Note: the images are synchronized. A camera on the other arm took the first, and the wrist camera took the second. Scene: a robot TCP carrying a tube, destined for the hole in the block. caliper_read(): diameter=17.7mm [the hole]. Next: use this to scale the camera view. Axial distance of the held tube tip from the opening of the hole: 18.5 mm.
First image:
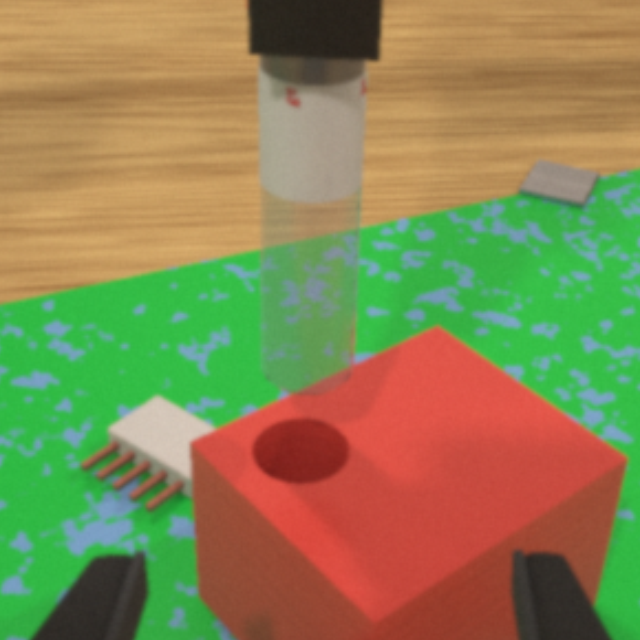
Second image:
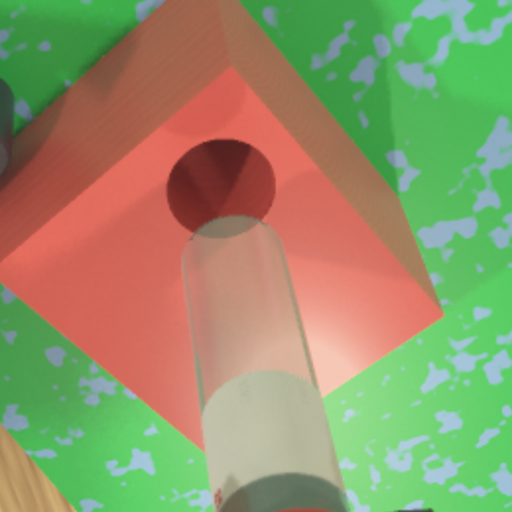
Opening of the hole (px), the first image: (301, 449)
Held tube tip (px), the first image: (307, 369)
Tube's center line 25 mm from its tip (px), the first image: (310, 245)
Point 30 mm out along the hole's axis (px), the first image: (303, 314)
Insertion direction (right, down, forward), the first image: [-0.07, 0.83, 0.55]
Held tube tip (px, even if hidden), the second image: (232, 258)
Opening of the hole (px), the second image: (221, 190)
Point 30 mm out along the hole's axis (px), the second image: (241, 297)
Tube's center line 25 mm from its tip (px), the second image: (252, 360)
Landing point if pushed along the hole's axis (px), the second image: (221, 195)
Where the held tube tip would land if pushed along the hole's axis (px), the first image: (306, 450)

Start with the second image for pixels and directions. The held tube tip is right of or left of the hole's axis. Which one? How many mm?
0.2 mm left

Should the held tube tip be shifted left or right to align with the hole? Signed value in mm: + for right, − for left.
0.2

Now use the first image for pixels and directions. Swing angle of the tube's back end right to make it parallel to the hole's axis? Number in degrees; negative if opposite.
0
